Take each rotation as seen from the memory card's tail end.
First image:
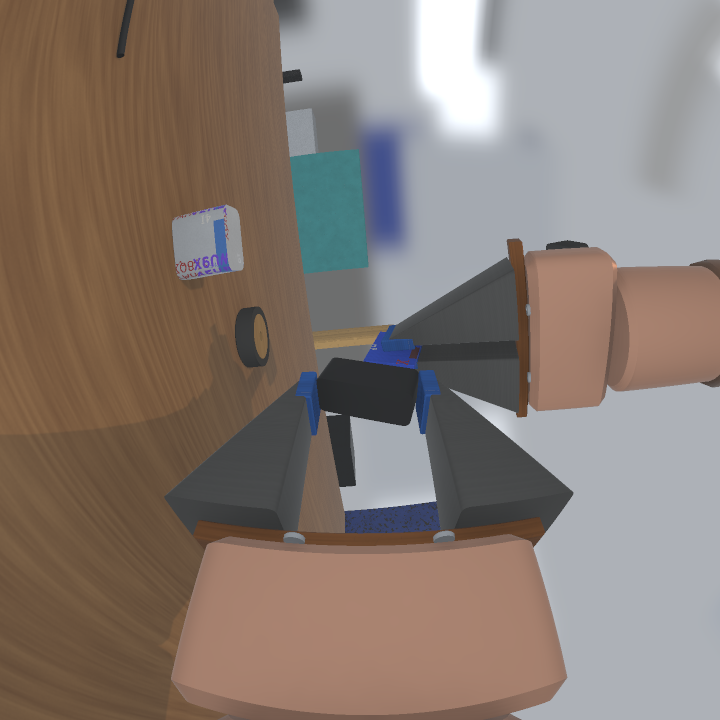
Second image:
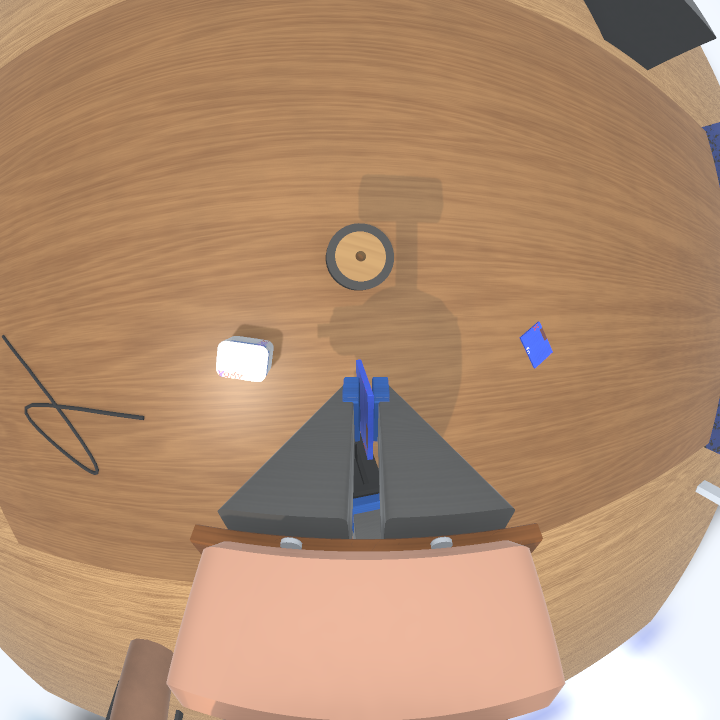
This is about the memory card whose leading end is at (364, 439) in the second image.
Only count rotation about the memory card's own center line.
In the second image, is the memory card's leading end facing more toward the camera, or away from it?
Away
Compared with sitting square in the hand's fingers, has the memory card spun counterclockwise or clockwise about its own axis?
Counterclockwise
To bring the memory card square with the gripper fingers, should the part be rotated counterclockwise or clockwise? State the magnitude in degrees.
Clockwise, 10.7 deg
